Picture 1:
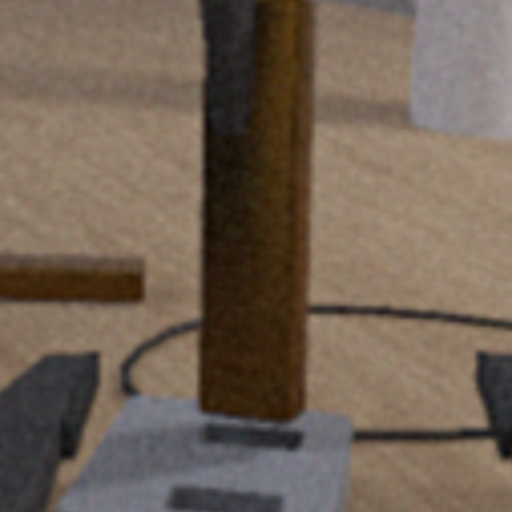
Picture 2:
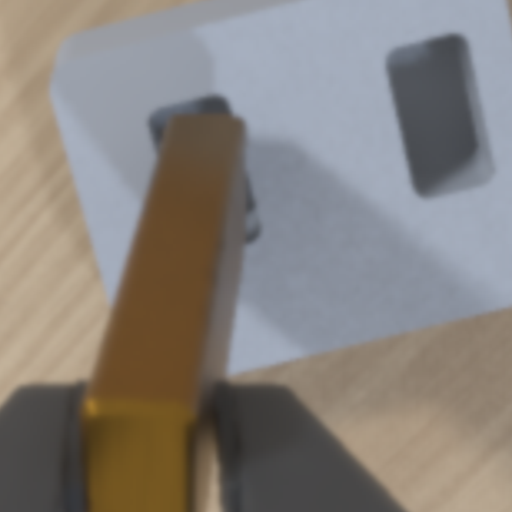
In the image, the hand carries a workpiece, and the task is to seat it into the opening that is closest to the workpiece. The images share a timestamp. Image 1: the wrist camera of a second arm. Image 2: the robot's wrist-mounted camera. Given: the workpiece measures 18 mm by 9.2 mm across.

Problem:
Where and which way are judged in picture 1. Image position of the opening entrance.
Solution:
(250, 436)
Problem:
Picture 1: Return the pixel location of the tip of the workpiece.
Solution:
(251, 415)
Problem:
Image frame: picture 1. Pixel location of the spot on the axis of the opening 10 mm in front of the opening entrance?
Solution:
(253, 383)
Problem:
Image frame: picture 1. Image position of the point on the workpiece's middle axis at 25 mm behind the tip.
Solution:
(254, 275)
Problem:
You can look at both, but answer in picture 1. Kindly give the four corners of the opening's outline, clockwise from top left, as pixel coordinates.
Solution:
(203, 421), (305, 430), (299, 451), (193, 441)
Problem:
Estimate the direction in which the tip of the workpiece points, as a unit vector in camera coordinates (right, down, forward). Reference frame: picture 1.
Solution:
[-0.03, 0.99, 0.14]
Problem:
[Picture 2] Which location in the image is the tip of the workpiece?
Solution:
(206, 186)
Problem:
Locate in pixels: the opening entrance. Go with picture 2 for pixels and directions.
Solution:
(205, 176)
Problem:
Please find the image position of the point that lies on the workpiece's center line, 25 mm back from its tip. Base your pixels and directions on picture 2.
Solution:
(188, 271)
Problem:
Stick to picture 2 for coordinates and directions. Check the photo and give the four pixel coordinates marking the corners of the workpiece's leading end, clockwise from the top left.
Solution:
(174, 117), (240, 119), (237, 253), (174, 250)
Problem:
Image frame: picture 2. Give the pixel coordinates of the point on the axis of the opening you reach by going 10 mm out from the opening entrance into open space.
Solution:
(207, 201)
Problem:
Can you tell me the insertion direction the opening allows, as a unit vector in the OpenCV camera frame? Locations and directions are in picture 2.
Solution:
[0.00, -0.32, 0.95]
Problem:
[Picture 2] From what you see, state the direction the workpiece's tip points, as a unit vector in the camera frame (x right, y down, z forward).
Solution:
[0.10, -0.39, 0.92]
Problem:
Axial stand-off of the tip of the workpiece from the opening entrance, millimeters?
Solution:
3.9 mm
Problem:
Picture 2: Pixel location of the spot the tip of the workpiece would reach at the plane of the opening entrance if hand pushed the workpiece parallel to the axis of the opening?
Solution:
(205, 176)
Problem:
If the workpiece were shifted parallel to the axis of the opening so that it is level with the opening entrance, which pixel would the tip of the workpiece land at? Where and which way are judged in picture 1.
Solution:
(250, 436)
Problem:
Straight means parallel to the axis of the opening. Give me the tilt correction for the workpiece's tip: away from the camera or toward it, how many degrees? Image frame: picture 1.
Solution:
Away from the camera, 7°
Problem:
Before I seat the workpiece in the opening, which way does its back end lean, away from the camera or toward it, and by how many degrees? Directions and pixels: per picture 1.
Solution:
Away from the camera, by 7 degrees.
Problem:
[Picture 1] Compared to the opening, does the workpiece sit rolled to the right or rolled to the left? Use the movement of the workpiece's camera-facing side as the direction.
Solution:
Left
